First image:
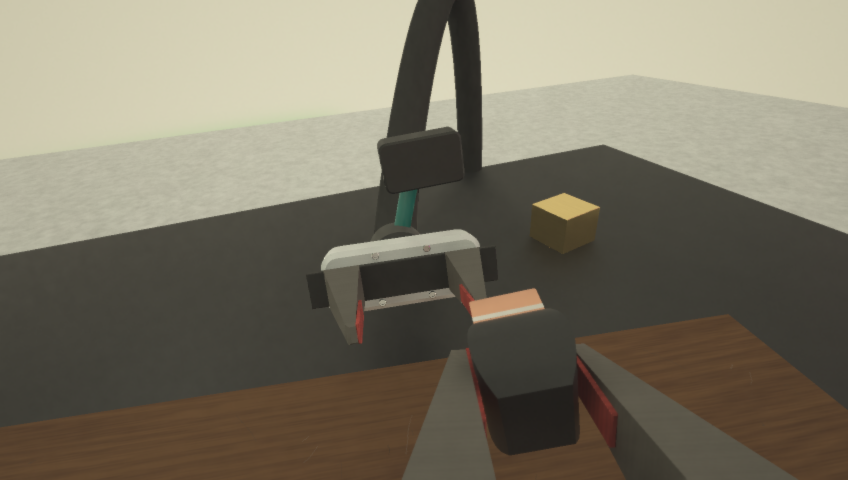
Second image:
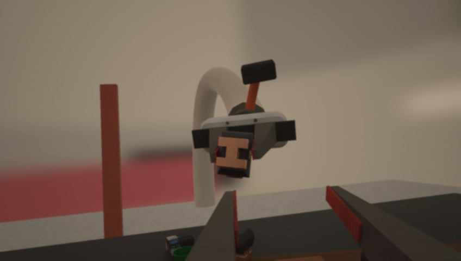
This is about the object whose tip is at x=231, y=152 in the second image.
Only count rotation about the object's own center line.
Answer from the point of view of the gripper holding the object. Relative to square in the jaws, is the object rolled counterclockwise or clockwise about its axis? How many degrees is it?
counterclockwise, 10°

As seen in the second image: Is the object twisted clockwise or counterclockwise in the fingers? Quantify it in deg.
clockwise, 10°

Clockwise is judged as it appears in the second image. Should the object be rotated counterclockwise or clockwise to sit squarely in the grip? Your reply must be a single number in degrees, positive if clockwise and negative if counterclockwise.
-10
